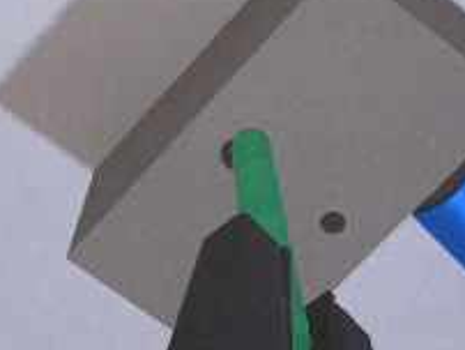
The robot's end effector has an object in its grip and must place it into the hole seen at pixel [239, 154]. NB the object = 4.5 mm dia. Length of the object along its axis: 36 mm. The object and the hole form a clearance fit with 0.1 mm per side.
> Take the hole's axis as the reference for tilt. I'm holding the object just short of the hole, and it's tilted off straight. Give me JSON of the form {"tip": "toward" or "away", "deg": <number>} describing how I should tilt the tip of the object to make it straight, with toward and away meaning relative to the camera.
{"tip": "toward", "deg": 12}

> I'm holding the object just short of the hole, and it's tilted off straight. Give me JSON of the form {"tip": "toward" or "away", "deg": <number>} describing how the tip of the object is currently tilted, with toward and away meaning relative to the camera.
{"tip": "away", "deg": 12}

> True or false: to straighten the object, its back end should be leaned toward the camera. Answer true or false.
false

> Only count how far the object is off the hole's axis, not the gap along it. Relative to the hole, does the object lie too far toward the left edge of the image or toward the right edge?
It lies too far toward the right edge.

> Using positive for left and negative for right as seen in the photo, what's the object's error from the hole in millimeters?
-1 mm

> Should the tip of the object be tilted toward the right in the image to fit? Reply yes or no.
yes

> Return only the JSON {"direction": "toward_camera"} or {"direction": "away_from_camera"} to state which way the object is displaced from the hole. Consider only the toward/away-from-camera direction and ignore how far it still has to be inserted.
{"direction": "toward_camera"}
